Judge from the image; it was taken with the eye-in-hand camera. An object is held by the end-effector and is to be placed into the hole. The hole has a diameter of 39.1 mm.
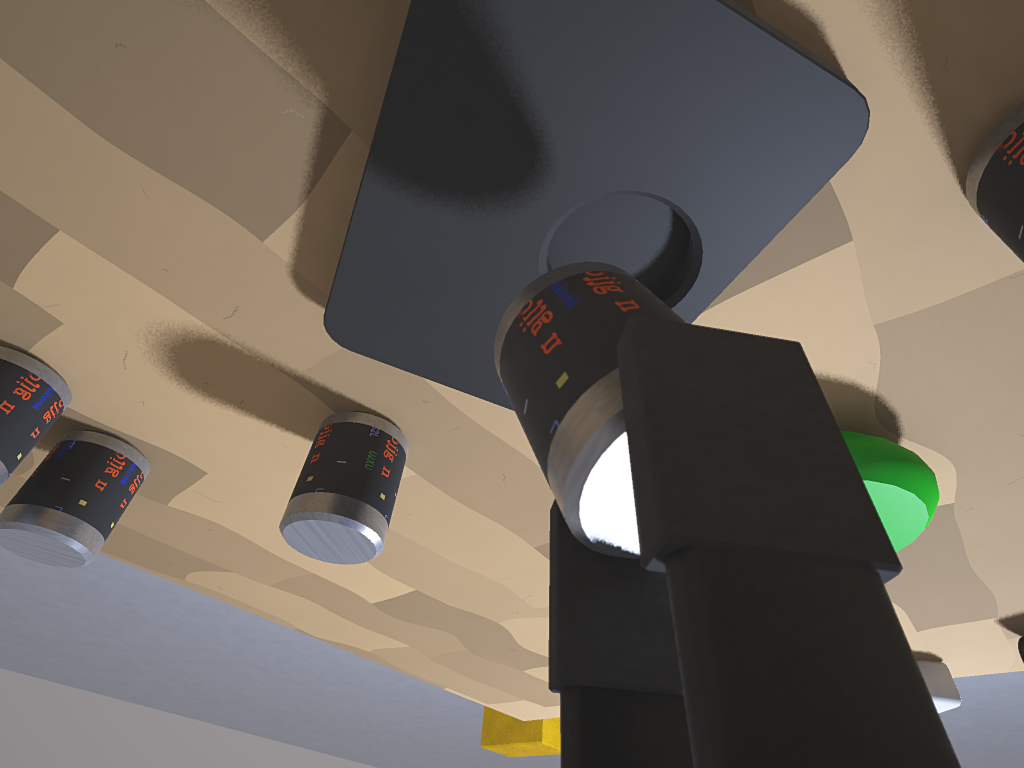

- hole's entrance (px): [618, 265]
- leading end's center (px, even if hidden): [572, 337]
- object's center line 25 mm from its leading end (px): [617, 399]
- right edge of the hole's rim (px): [694, 260]
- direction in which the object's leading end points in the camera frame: [-0.26, -0.54, 0.80]
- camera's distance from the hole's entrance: 15.4 cm
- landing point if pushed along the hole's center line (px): [572, 257]

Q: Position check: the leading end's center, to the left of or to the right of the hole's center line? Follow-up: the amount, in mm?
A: left, 12.1 mm

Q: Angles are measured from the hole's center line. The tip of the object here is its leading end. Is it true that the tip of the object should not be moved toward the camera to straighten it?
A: No

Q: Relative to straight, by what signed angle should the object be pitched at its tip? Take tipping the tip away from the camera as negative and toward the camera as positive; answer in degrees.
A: +10.4°

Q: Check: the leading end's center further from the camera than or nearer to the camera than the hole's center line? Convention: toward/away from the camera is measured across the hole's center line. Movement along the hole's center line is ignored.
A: nearer

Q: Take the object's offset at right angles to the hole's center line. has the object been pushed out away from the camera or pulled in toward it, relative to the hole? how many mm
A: pulled in toward the camera, 3.6 mm

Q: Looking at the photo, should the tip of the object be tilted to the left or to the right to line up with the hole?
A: To the right.

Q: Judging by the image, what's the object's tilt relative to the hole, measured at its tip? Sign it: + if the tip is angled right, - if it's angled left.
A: -21.3°
